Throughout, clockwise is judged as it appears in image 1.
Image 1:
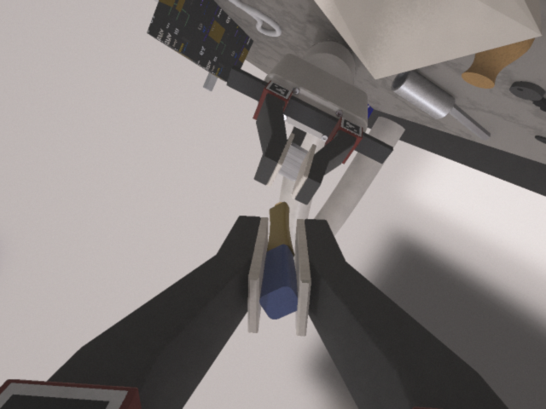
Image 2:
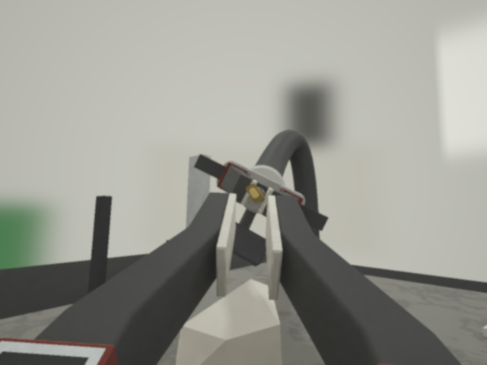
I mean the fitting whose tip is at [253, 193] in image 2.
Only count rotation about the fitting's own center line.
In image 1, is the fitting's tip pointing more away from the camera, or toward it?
away
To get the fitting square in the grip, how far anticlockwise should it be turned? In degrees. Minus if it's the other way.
-30.6
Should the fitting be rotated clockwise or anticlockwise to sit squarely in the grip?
clockwise
